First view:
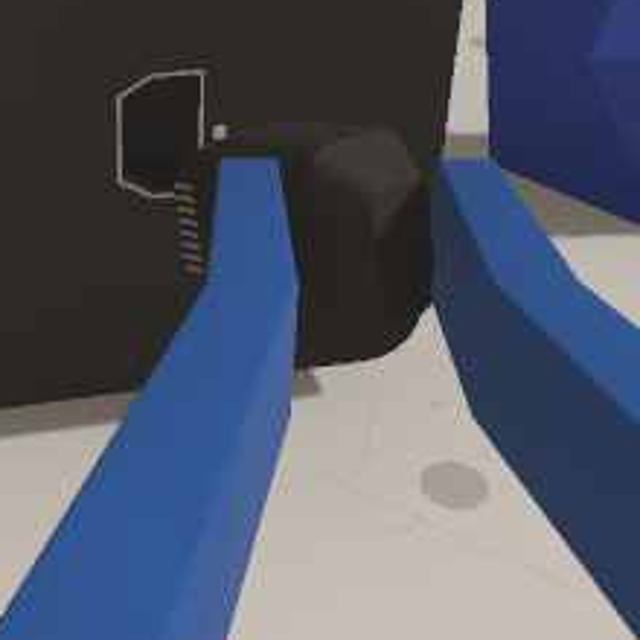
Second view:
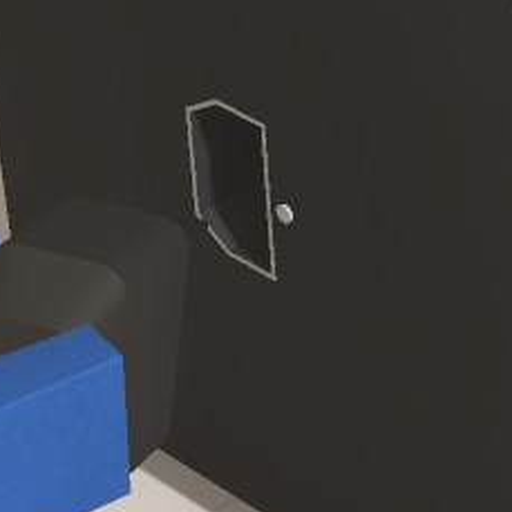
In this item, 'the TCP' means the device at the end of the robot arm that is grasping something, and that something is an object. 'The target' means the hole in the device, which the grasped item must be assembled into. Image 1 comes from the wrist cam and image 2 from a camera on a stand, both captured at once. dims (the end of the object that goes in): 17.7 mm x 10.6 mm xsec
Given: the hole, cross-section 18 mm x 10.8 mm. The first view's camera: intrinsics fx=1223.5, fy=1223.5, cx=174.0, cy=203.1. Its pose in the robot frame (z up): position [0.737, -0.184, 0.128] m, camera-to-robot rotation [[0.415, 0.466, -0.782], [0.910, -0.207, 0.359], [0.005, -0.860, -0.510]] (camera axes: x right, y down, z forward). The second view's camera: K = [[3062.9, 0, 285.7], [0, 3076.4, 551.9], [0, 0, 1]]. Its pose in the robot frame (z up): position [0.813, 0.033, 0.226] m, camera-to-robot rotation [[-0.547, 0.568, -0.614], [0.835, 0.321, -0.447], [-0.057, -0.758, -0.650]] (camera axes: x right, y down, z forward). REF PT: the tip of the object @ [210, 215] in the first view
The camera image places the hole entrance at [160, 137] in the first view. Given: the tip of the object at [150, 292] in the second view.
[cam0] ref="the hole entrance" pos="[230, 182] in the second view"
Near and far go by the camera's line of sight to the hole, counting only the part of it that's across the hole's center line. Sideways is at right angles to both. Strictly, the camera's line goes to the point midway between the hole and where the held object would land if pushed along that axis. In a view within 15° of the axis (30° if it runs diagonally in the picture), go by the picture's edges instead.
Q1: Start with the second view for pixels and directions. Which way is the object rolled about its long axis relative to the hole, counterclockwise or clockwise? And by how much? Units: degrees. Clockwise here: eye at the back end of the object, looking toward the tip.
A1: 0°

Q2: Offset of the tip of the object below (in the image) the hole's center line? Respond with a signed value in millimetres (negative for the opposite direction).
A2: +5.4

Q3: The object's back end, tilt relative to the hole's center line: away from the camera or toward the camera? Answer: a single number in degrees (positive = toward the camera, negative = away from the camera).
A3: +32
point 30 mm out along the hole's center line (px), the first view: [211, 255]
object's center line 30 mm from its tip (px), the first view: [383, 247]
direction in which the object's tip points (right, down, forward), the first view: [-0.60, -0.11, 0.79]
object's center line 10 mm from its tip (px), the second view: [113, 322]
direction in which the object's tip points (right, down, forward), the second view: [0.32, -0.36, 0.88]
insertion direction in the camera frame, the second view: [0.72, -0.48, 0.50]
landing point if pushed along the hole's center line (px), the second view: [256, 228]
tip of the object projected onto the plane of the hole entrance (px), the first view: [185, 160]

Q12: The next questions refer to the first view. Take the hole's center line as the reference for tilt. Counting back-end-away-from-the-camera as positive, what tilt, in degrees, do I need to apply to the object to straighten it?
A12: 9 degrees

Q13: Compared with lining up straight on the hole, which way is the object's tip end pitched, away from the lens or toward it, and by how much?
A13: Away from the lens, 9°
